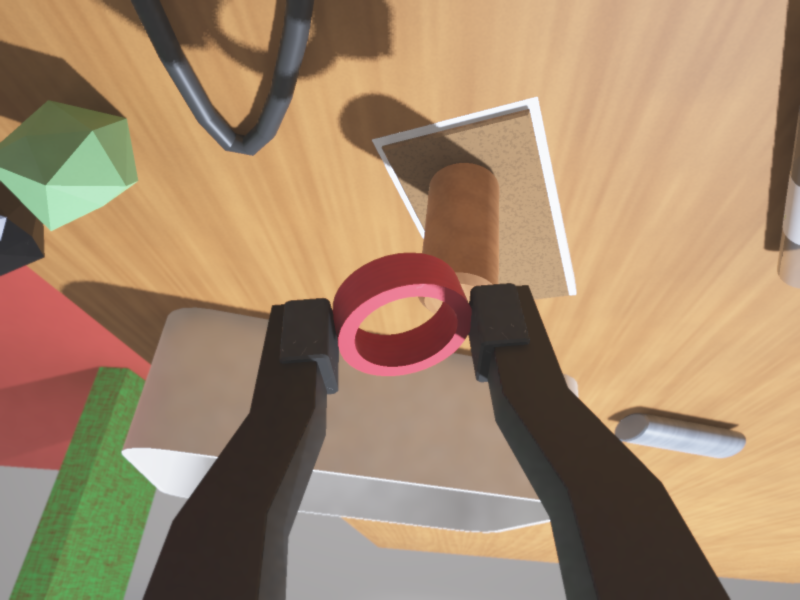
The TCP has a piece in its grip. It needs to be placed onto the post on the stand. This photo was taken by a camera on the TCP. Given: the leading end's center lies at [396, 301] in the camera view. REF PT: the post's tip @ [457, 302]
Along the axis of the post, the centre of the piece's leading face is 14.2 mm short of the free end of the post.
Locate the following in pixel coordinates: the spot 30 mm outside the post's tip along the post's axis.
[451, 410]
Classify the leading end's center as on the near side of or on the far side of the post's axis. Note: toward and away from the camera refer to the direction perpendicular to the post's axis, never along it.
Near side
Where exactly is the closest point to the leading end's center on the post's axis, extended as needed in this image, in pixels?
[454, 350]
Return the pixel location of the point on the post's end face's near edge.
[460, 283]
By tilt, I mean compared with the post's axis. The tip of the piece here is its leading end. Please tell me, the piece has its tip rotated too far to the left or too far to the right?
Too far to the left.
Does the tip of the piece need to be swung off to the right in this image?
Yes.
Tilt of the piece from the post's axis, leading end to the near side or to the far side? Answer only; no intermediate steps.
Far side
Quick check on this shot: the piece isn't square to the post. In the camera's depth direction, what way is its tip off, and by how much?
Away from the camera, 10.3°
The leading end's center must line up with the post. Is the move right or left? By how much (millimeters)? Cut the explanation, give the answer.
Right, 14.4 mm
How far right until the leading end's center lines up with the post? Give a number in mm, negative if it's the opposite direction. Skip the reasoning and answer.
14.4
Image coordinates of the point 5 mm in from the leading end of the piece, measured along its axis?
[401, 318]
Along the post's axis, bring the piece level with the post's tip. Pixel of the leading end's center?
[403, 251]
